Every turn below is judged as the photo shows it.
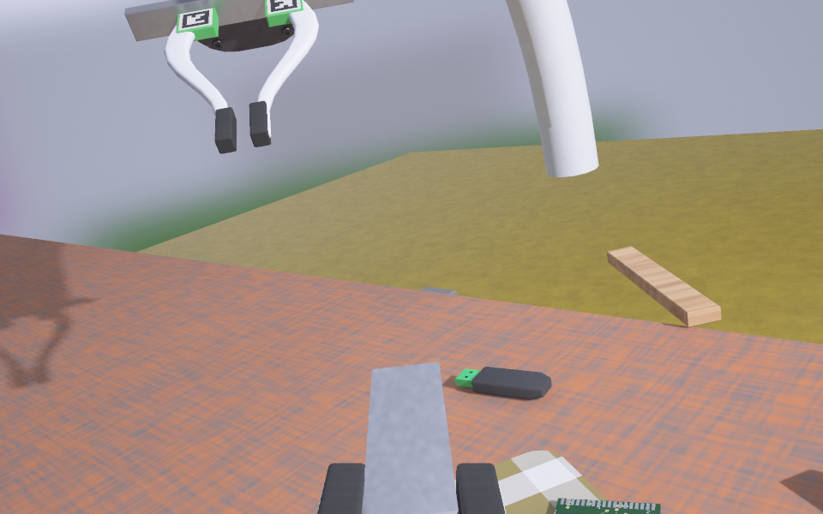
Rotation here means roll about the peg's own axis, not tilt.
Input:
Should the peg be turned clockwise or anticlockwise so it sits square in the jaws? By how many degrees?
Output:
clockwise, 7 degrees
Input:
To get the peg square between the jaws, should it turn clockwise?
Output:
yes
